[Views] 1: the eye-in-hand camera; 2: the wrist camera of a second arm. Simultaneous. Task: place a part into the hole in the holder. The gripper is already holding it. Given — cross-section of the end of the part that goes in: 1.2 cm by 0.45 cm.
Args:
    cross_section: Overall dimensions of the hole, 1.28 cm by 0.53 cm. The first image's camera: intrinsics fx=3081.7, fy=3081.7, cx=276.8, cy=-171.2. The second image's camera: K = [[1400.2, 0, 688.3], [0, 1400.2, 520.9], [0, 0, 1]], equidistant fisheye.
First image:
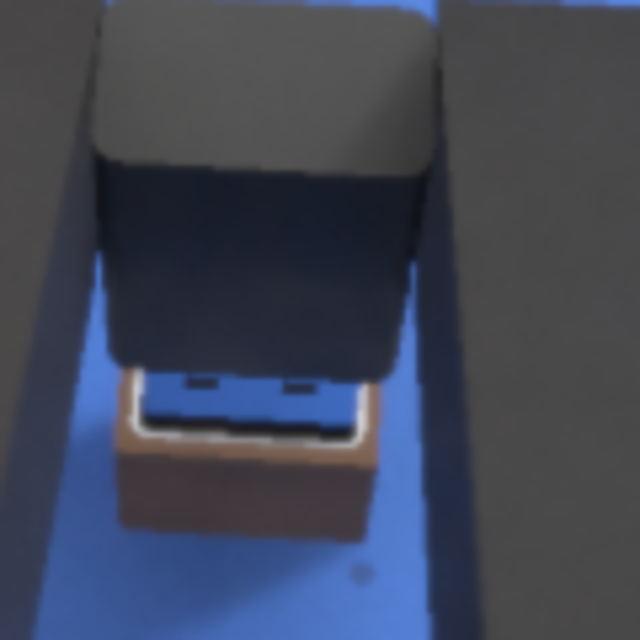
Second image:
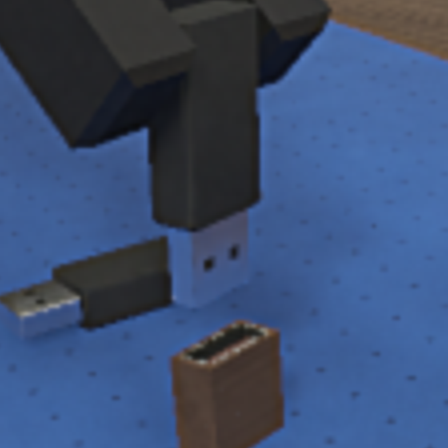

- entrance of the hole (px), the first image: [249, 393]
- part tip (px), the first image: [251, 381]
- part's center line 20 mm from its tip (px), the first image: [257, 249]
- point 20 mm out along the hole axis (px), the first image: [255, 269]
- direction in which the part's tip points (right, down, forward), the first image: [-0.02, 0.49, 0.87]
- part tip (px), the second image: [212, 292]
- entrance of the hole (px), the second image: [225, 343]
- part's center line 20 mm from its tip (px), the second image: [205, 157]
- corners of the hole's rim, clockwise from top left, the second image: [182, 356], [240, 324], [267, 331], [209, 364]
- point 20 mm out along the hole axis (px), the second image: [217, 211]
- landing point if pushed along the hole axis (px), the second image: [215, 341]
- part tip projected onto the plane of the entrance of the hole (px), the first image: [249, 423]
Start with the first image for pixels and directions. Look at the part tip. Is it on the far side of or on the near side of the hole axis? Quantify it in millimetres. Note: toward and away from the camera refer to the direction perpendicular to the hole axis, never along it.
1.8 mm to the near side
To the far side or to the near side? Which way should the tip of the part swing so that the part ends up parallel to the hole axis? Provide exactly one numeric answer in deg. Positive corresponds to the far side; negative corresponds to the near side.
0
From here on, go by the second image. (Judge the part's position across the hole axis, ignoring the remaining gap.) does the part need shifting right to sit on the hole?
yes
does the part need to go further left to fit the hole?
no
